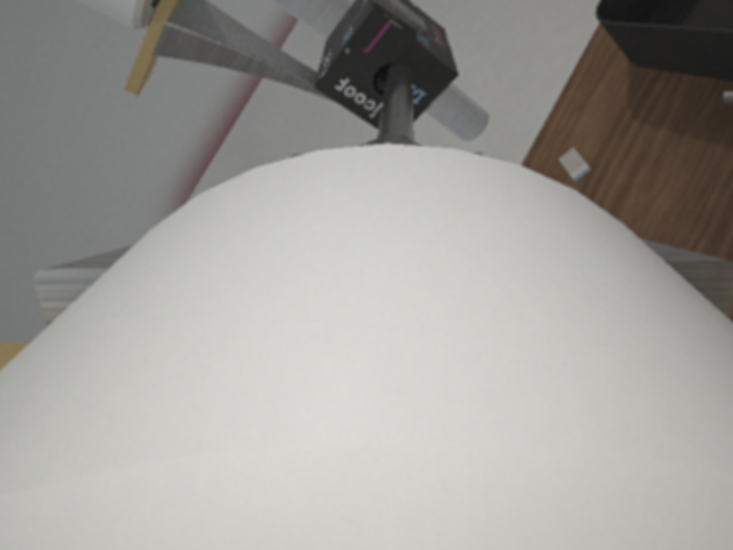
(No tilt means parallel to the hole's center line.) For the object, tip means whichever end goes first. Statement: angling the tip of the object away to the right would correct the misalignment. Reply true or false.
false
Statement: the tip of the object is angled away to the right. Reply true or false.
true
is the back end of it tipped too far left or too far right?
left
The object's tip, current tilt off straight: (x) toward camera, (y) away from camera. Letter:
x
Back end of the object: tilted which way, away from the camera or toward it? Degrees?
Away from the camera, 4°
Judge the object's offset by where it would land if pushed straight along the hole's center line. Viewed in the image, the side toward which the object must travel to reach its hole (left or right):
Left
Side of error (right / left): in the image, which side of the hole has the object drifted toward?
Right
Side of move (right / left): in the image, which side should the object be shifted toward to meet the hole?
Left
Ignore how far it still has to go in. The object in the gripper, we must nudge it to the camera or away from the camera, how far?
Away from the camera, 3.3 mm.
